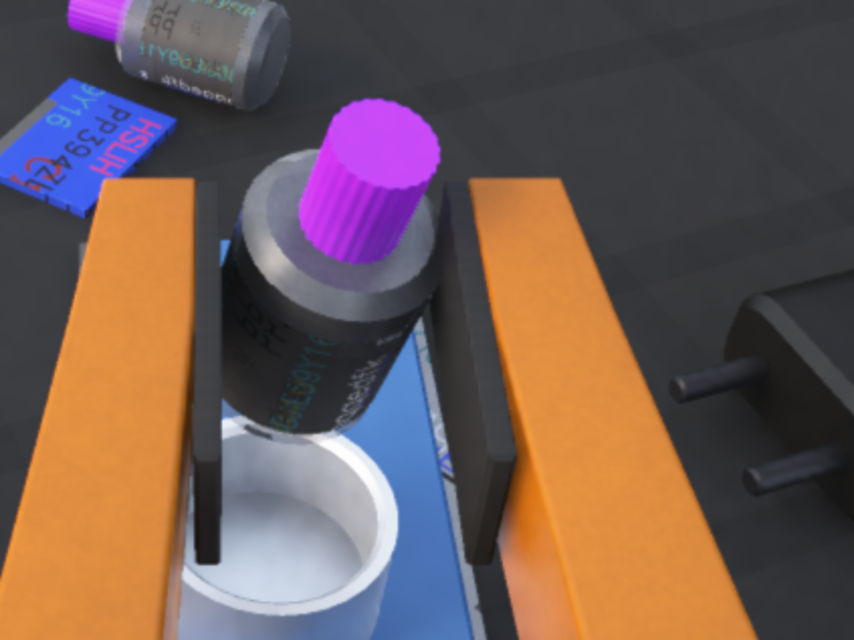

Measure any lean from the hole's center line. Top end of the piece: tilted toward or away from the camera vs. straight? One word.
toward
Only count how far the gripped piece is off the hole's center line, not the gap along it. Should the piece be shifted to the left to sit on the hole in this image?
No
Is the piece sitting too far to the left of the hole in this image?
Yes
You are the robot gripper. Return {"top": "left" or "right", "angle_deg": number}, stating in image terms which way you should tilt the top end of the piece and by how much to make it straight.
{"top": "left", "angle_deg": 8.9}
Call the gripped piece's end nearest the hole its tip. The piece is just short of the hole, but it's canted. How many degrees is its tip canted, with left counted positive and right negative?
+8.9°
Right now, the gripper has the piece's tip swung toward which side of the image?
Left
